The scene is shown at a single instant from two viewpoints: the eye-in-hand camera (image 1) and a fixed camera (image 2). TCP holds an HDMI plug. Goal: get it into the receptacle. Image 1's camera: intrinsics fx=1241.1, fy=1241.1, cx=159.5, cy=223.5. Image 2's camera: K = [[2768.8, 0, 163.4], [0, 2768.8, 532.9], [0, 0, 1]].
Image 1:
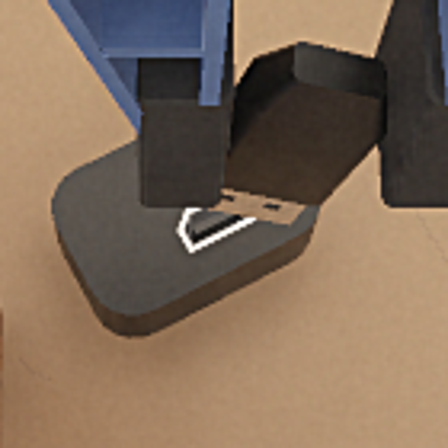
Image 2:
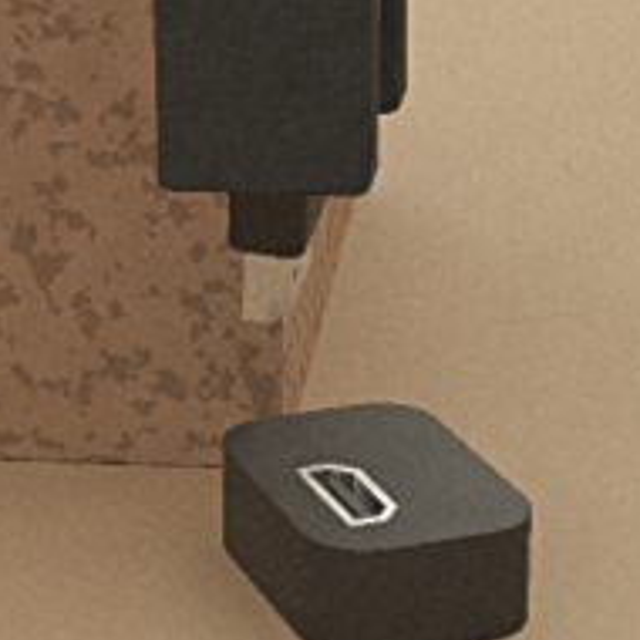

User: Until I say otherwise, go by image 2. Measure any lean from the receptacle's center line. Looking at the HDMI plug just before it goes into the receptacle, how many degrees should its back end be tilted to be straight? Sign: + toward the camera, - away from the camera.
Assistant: -16.2°
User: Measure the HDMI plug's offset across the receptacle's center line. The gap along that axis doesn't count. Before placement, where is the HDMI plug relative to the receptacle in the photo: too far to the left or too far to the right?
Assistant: It's too far to the left.
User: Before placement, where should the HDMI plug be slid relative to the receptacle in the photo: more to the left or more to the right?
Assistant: It should be slid more to the right.
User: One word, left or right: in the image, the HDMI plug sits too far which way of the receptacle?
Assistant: left
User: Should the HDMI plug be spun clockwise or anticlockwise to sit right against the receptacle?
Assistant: anticlockwise
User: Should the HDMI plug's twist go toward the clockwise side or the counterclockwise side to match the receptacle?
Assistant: counterclockwise
